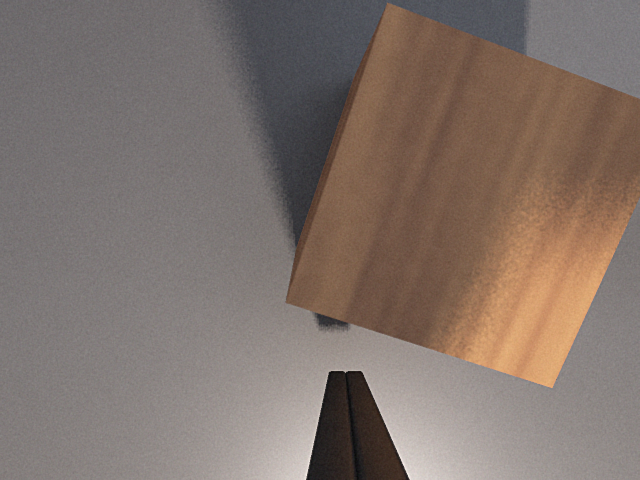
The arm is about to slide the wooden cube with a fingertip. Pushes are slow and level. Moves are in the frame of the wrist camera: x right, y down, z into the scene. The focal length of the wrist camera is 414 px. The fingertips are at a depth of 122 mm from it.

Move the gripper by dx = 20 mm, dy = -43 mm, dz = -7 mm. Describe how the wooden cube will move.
It slides, and turns counterclockwise by about 15° (seen from above).
